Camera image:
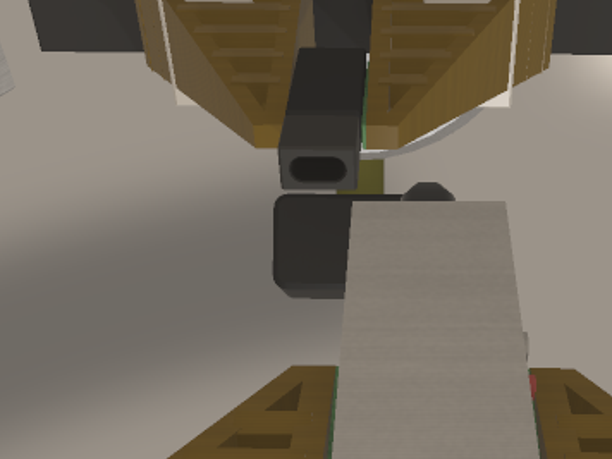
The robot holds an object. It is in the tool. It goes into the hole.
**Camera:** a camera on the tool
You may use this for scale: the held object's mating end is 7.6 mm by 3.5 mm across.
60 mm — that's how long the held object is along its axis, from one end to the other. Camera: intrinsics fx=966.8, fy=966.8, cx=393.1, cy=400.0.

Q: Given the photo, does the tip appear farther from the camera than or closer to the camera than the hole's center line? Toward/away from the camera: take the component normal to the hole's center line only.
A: closer

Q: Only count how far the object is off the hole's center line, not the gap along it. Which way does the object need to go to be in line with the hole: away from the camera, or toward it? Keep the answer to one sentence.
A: It needs to go away from the camera.

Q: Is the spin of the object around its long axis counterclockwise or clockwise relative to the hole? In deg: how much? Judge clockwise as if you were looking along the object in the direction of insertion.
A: 0°

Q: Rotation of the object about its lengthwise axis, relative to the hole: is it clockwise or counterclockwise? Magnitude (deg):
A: 0°

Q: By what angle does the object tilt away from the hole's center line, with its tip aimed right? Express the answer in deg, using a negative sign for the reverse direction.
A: 0

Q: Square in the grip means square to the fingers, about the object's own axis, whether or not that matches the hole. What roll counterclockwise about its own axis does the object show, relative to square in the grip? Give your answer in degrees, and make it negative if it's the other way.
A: 0
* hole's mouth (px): [317, 169]
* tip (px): [427, 188]
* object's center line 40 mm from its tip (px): [432, 383]
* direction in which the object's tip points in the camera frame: [0.01, -0.69, 0.73]
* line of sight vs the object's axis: 31°
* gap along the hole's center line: 5.4 mm
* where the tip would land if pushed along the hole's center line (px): [427, 168]
